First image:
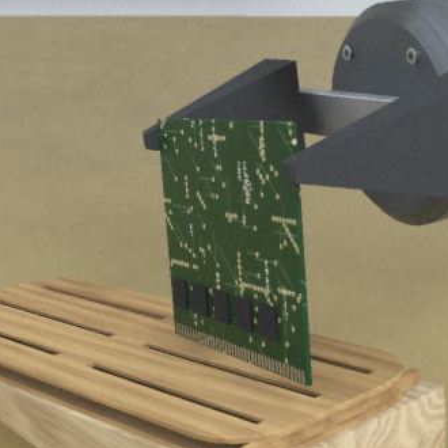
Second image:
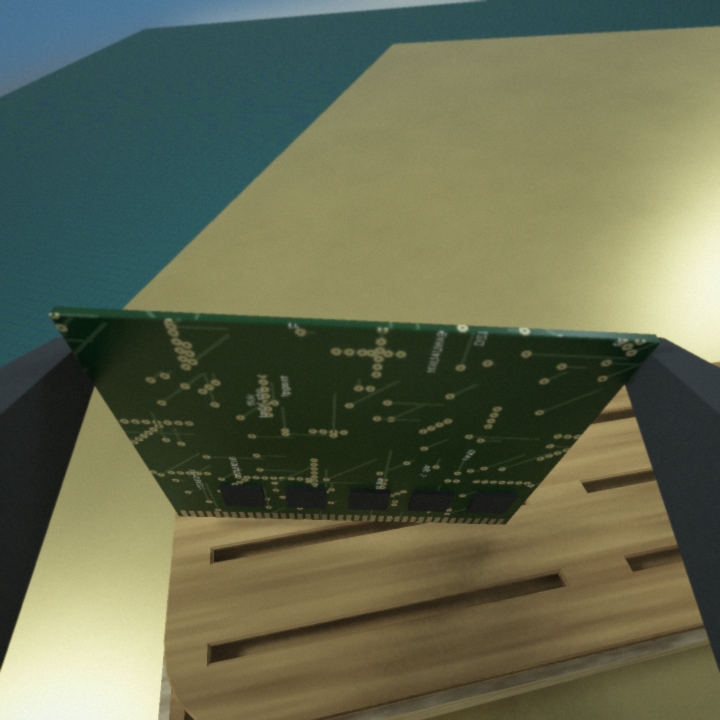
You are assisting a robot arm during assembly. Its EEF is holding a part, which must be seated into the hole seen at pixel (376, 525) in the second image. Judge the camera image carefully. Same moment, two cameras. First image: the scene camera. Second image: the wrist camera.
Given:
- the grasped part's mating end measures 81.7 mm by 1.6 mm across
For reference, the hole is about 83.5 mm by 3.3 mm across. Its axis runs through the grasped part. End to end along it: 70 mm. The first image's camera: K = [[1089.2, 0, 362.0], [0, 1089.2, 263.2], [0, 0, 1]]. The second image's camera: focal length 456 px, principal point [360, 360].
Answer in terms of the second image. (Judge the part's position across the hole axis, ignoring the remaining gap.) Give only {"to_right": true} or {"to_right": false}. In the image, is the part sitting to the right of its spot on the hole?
{"to_right": false}
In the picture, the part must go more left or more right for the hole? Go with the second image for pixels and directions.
More right
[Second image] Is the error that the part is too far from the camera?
No
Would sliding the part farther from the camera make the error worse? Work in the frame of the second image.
No
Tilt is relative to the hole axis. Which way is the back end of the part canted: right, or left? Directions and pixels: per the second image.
It's canted right.
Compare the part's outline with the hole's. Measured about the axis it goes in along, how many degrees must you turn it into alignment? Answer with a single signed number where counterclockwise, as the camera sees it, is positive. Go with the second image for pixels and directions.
+11 degrees
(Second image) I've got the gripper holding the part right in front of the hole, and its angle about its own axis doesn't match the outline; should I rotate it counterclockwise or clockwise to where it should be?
Rotate it 11° counterclockwise.
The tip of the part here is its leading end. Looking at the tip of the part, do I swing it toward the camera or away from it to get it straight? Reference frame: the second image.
Toward
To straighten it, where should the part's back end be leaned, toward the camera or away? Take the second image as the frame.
It should be leaned away from the camera.
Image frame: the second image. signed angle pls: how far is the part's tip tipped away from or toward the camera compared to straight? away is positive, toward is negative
+4°
